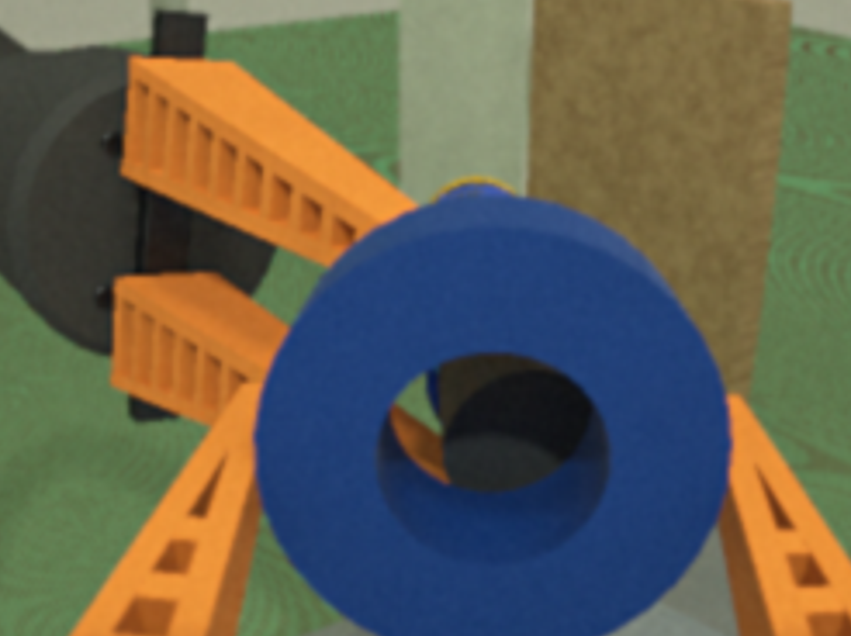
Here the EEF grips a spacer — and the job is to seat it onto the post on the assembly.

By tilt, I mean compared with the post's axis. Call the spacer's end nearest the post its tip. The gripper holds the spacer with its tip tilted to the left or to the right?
The tip is tilted to the right.
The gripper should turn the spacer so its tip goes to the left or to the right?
So the tip goes to the left.
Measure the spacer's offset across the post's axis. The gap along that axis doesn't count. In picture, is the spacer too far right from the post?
No
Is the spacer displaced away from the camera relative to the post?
No
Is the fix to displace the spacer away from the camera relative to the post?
Yes
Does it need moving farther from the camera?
Yes.
